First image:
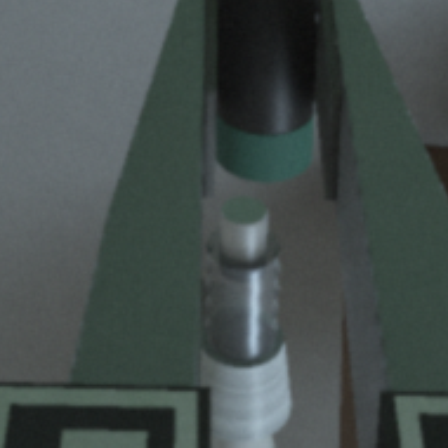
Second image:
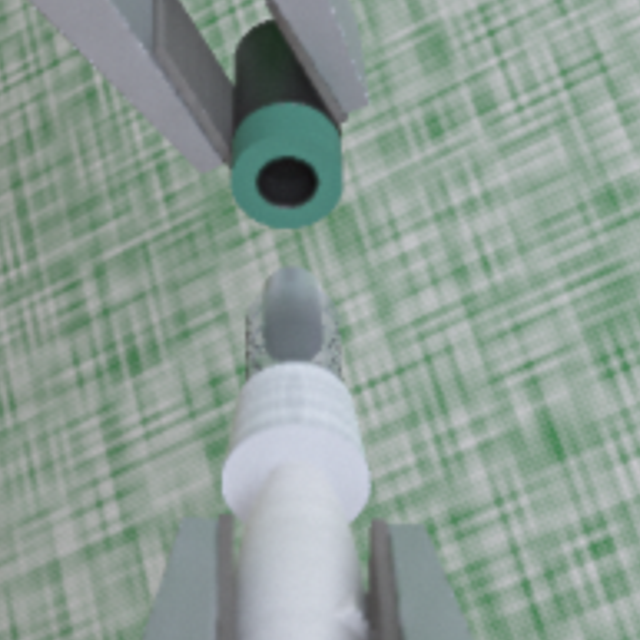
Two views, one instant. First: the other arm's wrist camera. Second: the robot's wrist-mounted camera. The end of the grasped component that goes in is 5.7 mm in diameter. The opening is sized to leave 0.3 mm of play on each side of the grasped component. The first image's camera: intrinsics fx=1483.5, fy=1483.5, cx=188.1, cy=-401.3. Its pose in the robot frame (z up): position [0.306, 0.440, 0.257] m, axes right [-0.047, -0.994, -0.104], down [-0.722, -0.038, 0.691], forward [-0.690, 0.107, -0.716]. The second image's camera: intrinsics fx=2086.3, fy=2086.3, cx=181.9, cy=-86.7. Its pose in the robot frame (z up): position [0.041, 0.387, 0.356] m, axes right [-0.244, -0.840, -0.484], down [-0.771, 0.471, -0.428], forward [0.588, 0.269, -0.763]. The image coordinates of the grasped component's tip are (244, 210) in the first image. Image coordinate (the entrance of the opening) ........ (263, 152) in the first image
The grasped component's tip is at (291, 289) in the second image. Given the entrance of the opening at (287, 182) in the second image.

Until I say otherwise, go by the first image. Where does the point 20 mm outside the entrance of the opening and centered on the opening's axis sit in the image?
(259, 300)
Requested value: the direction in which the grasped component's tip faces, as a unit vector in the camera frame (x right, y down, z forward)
[0.01, -0.97, -0.23]
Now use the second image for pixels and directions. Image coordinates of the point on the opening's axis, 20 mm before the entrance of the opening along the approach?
(289, 304)
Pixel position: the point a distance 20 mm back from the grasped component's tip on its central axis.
(294, 426)
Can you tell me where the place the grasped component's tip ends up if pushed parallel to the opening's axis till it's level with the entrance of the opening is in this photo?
(290, 223)
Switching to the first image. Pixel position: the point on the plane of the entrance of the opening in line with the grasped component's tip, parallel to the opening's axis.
(245, 128)
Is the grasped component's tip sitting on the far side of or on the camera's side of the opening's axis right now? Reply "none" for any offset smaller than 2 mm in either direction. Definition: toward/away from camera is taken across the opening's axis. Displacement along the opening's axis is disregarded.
Far side
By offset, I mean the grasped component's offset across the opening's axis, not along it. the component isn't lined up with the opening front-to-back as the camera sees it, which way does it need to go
forward, toward the camera
